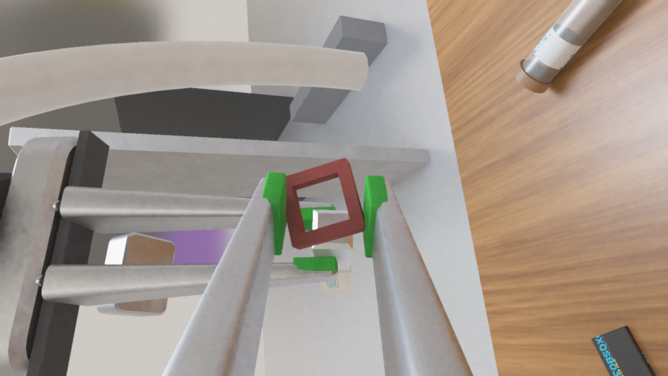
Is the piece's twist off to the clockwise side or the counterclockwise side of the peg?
counterclockwise
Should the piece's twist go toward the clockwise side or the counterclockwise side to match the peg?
clockwise
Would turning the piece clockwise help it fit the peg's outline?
Yes.
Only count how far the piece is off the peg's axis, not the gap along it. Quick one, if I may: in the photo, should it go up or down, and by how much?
Down, 1.3 mm
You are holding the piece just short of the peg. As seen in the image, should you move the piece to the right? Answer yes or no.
Yes
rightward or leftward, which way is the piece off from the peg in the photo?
leftward
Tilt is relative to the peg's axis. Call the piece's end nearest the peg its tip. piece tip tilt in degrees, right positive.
13
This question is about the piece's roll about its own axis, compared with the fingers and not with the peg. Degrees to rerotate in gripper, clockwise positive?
+15°
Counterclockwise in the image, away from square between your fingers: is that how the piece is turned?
Yes
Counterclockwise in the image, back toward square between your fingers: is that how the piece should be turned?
No
